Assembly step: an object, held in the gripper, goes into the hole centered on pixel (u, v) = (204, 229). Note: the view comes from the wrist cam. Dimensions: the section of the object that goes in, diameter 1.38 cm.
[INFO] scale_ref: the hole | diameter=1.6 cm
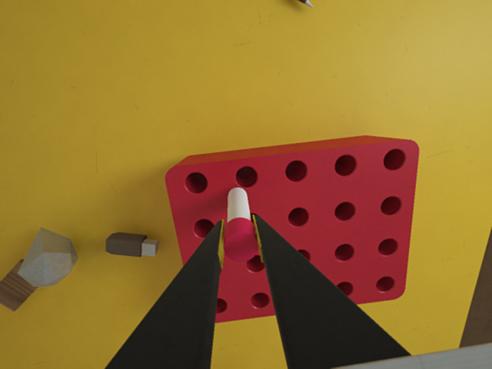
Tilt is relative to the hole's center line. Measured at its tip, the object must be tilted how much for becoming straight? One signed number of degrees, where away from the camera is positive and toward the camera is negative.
+4.5°

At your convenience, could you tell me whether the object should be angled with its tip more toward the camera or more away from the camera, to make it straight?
Away

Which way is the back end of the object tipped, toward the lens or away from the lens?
Away from the lens

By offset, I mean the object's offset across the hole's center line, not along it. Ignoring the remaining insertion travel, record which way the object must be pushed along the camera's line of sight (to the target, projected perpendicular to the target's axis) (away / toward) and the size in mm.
Away, 31 mm

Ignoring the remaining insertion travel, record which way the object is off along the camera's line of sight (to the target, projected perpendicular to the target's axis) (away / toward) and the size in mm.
Toward, 31 mm

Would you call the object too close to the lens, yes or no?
Yes

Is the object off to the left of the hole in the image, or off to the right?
It's off to the right.
